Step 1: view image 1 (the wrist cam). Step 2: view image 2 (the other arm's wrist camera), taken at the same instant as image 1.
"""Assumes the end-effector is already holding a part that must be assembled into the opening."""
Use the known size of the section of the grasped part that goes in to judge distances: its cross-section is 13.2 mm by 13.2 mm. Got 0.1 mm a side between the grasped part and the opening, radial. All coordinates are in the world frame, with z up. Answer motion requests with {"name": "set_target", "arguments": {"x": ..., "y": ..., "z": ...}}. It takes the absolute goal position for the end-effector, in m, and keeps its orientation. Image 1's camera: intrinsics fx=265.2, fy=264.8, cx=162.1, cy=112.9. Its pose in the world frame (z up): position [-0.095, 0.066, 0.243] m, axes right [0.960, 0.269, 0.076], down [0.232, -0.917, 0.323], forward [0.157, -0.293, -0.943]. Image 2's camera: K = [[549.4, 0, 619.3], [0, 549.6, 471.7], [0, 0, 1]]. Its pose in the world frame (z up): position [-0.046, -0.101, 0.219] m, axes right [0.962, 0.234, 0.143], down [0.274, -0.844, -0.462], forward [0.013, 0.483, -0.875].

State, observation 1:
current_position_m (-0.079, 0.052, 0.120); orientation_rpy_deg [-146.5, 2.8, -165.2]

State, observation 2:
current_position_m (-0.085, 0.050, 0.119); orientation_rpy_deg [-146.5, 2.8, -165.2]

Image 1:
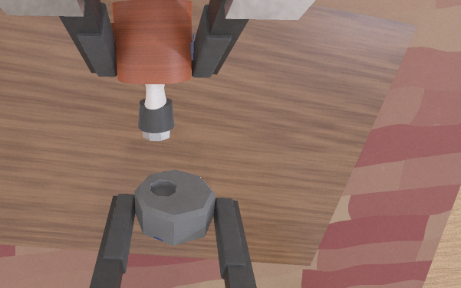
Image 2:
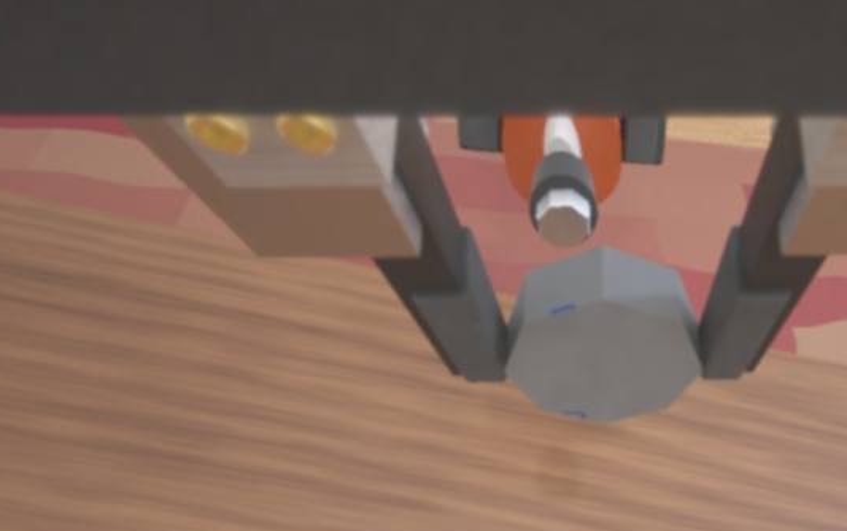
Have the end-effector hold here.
{"name": "set_target", "arguments": {"x": -0.085, "y": 0.050, "z": 0.119}}
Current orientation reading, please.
[-146.5, 2.8, -165.2]
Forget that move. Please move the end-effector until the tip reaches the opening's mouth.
{"name": "set_target", "arguments": {"x": -0.074, "y": 0.022, "z": 0.119}}
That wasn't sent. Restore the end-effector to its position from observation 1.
{"name": "set_target", "arguments": {"x": -0.079, "y": 0.052, "z": 0.120}}
